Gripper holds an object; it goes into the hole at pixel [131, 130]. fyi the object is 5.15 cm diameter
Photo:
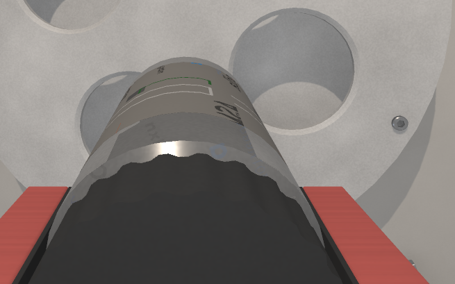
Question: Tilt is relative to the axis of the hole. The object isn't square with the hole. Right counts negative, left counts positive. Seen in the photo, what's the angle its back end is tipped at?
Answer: -8°

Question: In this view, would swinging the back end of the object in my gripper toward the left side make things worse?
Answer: No

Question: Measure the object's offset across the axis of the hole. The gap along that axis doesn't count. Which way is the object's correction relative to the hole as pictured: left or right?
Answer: Left

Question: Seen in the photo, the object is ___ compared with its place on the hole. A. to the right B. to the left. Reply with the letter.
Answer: A

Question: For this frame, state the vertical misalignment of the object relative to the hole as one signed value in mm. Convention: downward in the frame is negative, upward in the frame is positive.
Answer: +12.5 mm

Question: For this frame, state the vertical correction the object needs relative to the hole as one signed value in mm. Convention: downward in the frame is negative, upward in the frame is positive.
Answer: -12.5 mm

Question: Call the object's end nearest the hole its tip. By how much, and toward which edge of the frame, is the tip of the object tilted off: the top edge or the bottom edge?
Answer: 5° toward the top edge

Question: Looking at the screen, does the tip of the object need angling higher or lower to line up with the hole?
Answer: Lower
